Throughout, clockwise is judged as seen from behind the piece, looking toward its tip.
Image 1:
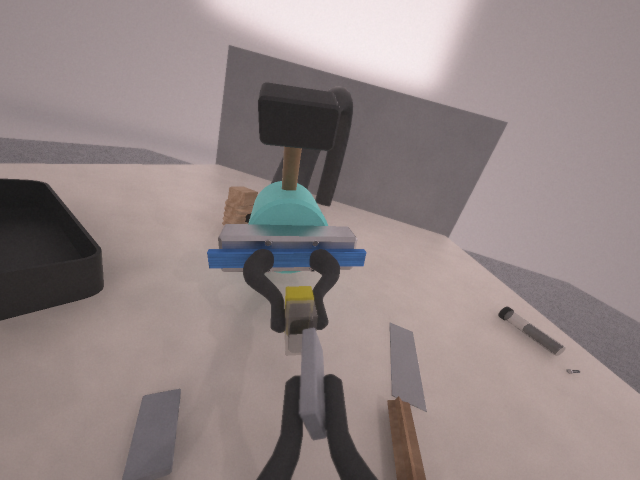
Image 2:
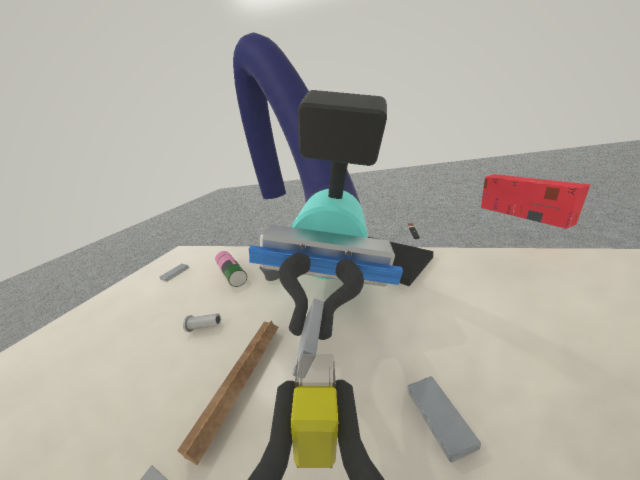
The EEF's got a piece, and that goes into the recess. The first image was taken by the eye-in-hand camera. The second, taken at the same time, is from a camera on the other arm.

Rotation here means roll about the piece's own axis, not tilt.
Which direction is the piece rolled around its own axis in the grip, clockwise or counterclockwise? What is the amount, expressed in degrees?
Counterclockwise, 13°
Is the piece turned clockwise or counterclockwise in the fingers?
Counterclockwise
